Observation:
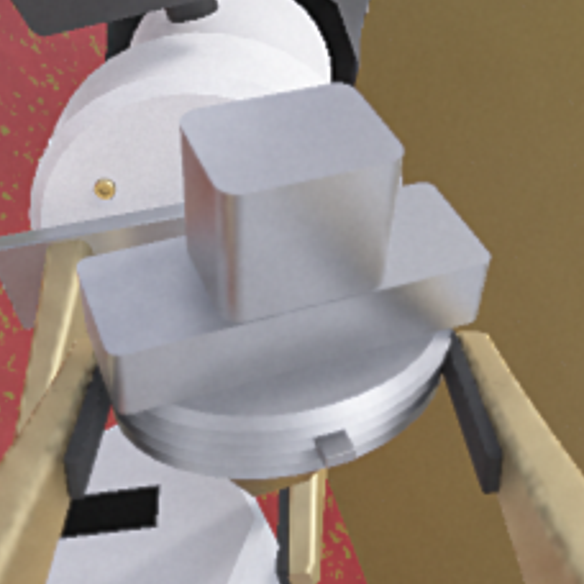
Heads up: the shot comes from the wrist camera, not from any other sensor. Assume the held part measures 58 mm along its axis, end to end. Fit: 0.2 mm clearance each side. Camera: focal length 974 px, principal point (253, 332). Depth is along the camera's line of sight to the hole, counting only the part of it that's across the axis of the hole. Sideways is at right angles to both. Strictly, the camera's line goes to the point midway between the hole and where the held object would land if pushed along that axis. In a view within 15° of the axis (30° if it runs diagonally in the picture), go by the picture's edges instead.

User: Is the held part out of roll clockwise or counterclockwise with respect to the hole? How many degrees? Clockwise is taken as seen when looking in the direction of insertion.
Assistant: counterclockwise, 20.6°
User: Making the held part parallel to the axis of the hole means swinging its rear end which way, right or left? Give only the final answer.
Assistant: left
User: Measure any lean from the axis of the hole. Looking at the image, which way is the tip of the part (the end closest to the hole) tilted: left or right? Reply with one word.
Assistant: left
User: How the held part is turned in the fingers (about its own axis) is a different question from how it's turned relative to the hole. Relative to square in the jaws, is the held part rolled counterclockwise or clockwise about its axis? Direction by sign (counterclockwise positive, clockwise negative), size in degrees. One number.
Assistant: +20.6
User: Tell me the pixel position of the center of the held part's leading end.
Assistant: (276, 480)
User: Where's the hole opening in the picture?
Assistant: (103, 512)
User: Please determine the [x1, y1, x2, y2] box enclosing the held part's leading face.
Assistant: [245, 463, 308, 497]
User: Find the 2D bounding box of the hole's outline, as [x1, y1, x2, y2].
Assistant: [46, 484, 160, 540]
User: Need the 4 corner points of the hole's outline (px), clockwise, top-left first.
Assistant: (53, 498), (160, 484), (157, 527), (46, 540)
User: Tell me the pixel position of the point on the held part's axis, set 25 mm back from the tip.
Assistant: (281, 360)
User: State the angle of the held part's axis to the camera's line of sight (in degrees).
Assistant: 36.3°
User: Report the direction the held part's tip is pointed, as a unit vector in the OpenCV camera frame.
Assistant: [-0.01, 0.71, 0.71]
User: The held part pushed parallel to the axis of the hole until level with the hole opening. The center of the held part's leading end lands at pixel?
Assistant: (280, 489)
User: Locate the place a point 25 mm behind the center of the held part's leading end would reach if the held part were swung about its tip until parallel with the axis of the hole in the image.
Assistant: (232, 378)
